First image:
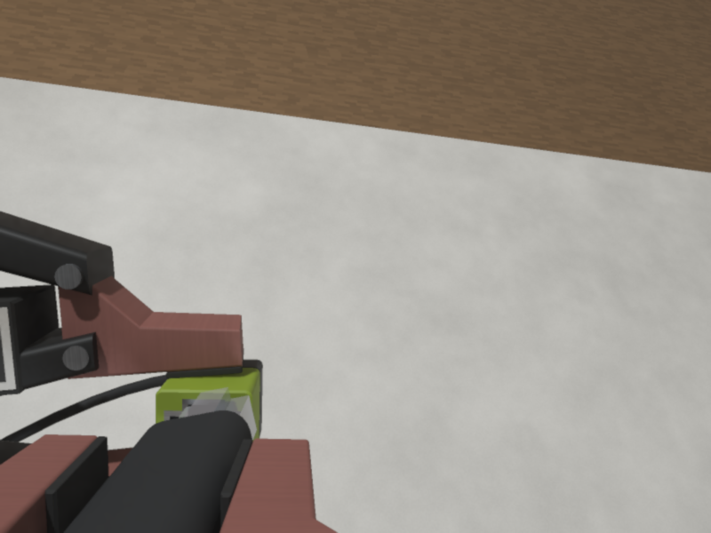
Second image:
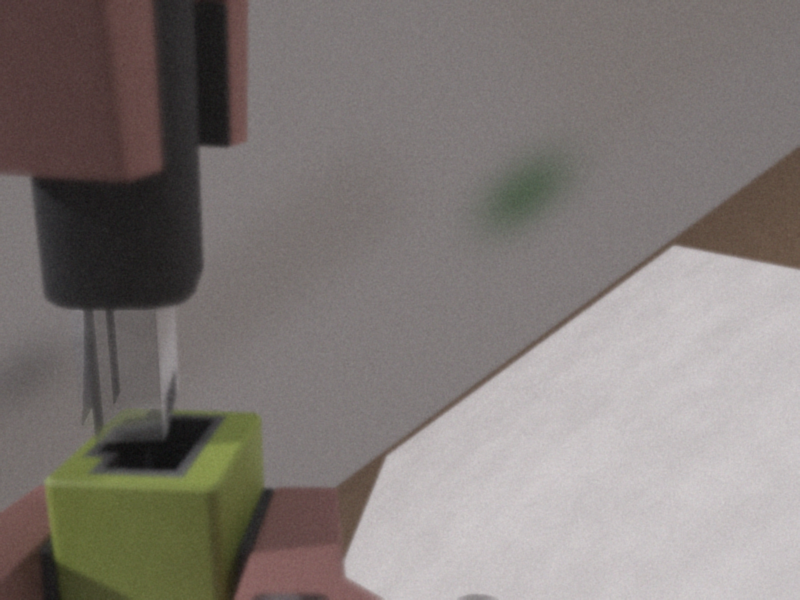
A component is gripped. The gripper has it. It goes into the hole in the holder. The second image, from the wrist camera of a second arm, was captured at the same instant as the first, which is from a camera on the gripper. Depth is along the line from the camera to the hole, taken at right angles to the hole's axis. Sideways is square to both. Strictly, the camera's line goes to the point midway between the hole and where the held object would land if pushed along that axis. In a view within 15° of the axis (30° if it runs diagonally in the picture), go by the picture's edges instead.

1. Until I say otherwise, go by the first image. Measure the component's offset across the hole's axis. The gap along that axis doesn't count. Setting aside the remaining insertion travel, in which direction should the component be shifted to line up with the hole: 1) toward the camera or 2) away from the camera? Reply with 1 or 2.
2

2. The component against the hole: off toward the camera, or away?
toward the camera

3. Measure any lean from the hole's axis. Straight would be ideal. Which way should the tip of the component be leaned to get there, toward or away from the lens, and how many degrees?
Away from the lens, 4°

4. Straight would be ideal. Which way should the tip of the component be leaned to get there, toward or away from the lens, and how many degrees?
Away from the lens, 4°

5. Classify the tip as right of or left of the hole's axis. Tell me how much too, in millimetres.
1.7 mm right

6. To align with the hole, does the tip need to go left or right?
left

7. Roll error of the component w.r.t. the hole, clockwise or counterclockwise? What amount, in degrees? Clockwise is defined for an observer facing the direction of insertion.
13° counterclockwise
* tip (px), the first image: x=221, y=417
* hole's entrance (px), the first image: x=203, y=435
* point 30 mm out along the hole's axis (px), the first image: x=162, y=519
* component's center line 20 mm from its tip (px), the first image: x=193, y=470
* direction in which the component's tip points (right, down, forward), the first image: [0.01, -0.15, 0.99]
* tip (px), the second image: x=140, y=416
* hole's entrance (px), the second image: x=163, y=442
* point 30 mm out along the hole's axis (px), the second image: x=139, y=148
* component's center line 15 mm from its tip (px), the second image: x=131, y=284
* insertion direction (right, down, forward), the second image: [-0.01, 0.97, 0.25]
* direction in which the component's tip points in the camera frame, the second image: [-0.05, 0.95, 0.31]
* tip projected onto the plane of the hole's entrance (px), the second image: x=141, y=427
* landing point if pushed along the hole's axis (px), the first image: x=222, y=415

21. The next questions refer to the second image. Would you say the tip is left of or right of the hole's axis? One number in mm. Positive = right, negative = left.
-2.1

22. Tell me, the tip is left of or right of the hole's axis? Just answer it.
left

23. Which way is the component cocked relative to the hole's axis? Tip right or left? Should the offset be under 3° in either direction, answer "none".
none
